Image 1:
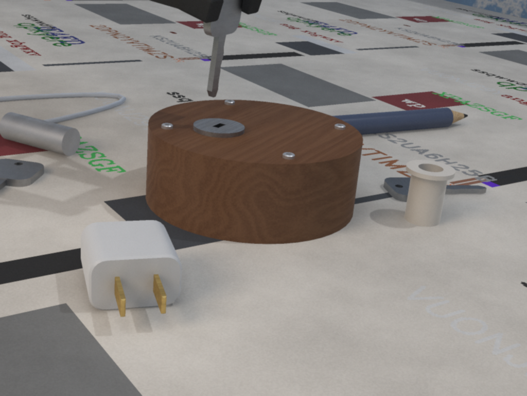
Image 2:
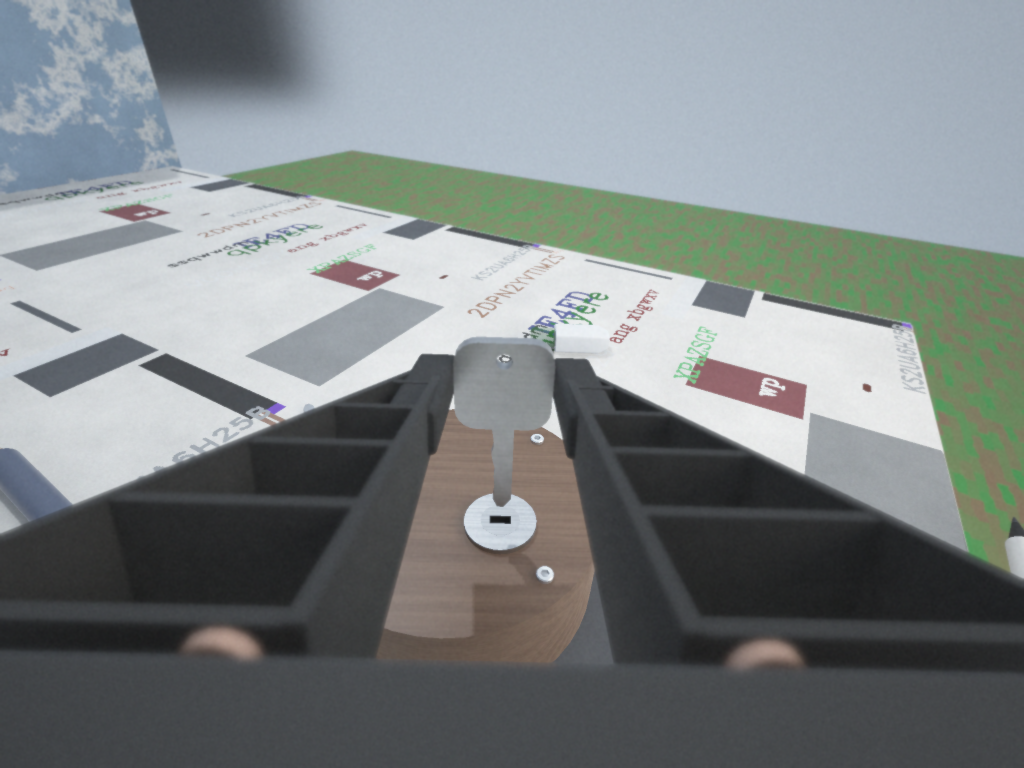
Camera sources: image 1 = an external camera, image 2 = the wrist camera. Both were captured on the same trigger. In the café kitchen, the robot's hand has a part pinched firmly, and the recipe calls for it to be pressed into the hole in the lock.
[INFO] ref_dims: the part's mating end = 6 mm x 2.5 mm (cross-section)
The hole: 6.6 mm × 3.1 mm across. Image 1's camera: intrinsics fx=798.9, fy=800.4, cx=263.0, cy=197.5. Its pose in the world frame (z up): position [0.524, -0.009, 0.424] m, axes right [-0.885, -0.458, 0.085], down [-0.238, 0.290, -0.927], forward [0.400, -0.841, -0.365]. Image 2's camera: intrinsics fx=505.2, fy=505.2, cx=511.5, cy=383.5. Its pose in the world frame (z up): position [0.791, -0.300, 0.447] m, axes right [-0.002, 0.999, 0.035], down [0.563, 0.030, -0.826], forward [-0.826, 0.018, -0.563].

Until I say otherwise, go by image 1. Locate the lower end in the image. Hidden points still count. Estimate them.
(212, 96)
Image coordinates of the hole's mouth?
(219, 125)
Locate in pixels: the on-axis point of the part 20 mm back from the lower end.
(218, 50)
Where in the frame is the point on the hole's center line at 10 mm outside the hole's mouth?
(220, 103)
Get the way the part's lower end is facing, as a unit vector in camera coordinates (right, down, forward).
[-0.16, 0.91, 0.40]
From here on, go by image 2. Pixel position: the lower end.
(500, 503)
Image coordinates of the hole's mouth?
(500, 519)
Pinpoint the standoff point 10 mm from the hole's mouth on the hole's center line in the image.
(501, 497)
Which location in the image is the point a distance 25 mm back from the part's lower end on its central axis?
(502, 432)
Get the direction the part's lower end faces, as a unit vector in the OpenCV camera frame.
[-0.03, 0.87, 0.49]
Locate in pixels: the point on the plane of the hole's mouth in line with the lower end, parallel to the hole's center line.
(499, 531)
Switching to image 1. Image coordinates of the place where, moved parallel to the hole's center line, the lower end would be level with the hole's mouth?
(210, 123)
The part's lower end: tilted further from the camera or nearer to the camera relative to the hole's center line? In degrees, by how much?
Further, 2°
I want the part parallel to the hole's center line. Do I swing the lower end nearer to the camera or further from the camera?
Nearer
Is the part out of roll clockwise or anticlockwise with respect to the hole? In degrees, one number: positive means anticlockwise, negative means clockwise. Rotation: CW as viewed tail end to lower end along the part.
0
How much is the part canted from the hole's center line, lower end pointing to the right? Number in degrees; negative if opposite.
-4
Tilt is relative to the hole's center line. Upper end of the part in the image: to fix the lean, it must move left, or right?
left
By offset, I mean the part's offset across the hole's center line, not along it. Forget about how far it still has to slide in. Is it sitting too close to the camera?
No
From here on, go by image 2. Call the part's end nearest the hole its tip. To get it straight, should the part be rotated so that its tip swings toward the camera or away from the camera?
Away from the camera
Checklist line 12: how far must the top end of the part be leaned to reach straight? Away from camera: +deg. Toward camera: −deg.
-5°
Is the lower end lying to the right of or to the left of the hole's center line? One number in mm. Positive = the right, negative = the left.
-0.2
